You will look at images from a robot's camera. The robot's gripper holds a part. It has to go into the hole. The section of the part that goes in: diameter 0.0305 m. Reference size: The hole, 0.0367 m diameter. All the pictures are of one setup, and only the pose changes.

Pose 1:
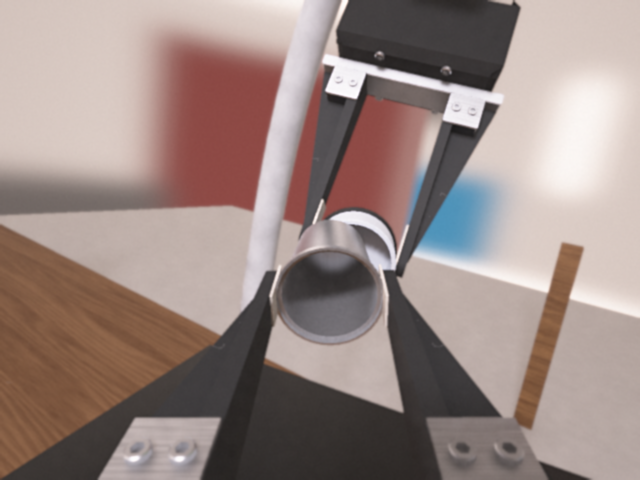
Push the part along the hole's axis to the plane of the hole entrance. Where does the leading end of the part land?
(331, 249)

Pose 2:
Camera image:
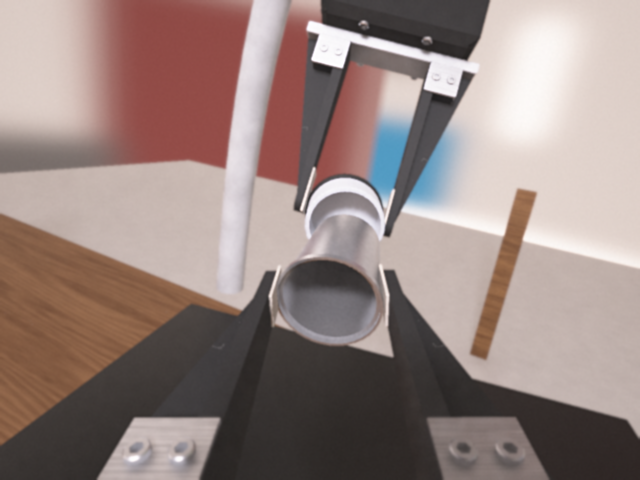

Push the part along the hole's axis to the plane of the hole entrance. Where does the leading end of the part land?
(345, 225)

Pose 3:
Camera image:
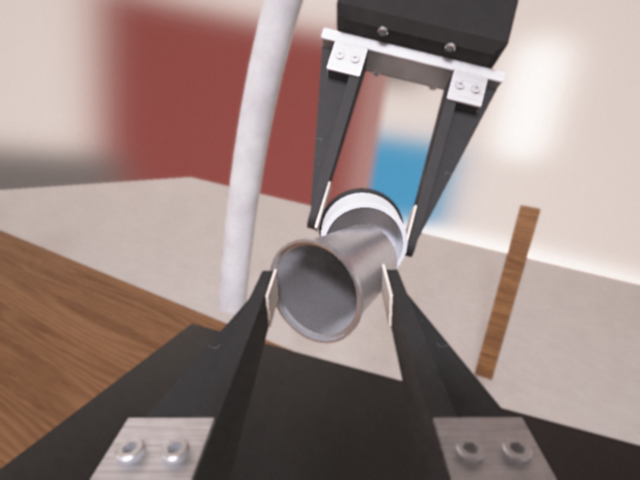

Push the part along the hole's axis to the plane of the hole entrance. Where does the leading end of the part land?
(364, 250)

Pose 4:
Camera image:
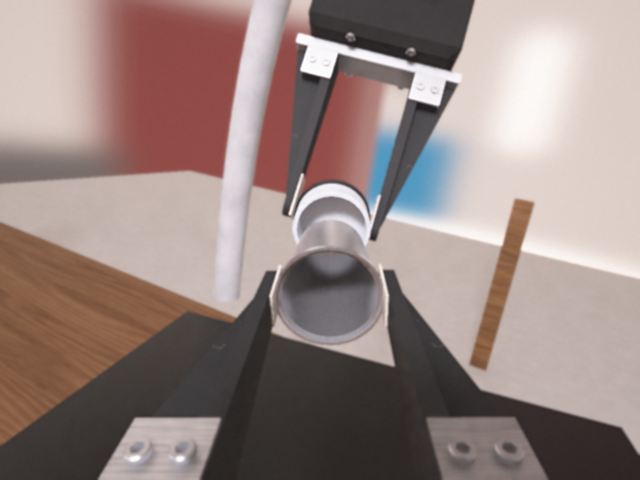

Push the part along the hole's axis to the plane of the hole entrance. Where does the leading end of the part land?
(331, 230)

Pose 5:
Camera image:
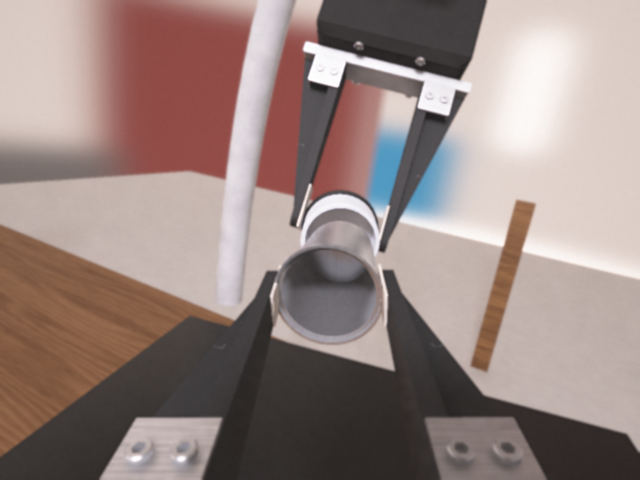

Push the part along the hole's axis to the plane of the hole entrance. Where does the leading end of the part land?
(339, 234)

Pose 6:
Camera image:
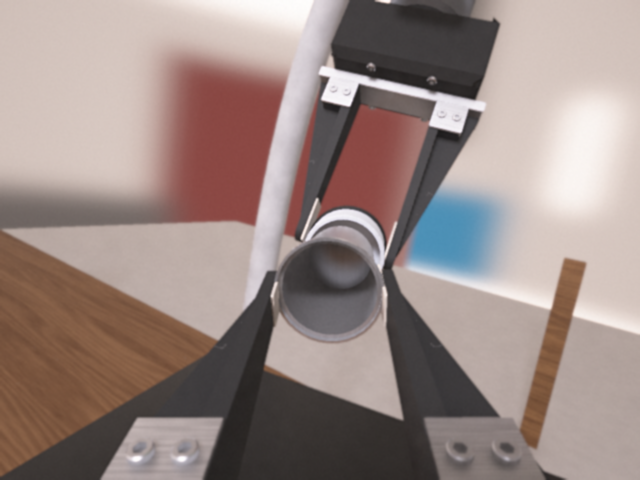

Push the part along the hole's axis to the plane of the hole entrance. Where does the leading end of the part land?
(343, 250)
